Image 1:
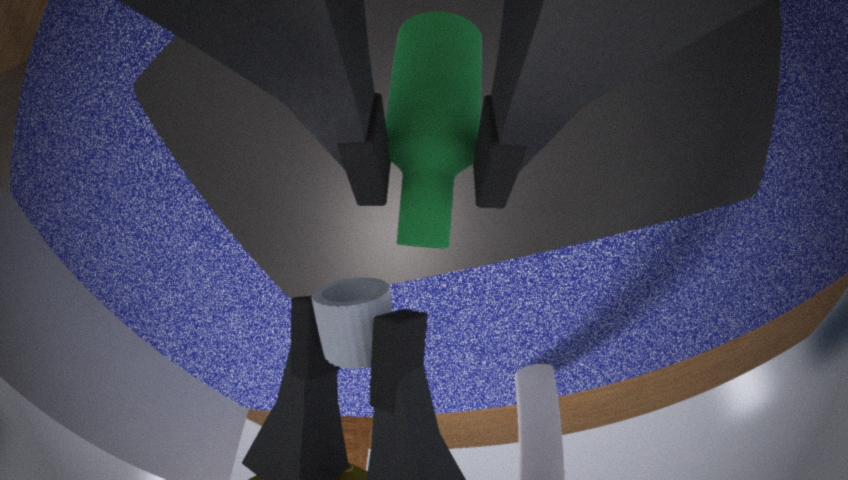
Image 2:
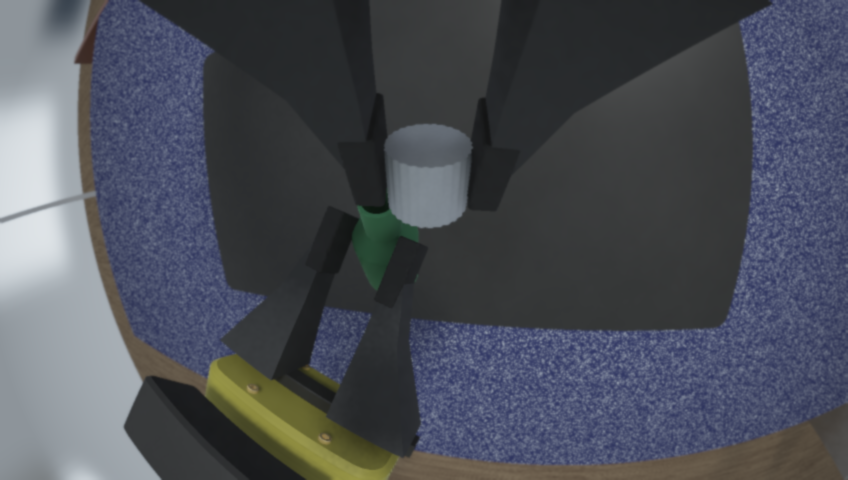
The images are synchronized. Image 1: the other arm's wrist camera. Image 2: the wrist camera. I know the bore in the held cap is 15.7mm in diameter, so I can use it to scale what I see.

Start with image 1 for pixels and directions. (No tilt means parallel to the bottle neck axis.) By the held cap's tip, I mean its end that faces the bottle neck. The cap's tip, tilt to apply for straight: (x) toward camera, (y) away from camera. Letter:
y

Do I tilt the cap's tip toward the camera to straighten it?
No.

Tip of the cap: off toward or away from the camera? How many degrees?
Toward, 14°

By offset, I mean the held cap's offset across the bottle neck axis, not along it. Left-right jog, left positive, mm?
-18.3 mm

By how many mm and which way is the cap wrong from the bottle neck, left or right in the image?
18.3 mm left

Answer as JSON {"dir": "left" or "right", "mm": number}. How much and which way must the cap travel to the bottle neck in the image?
{"dir": "right", "mm": 18.3}

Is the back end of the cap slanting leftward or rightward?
It slants rightward.

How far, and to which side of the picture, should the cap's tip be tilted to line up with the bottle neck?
10° to the right

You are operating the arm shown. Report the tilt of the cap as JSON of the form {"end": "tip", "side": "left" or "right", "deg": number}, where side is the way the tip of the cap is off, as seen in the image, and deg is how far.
{"end": "tip", "side": "left", "deg": 10}
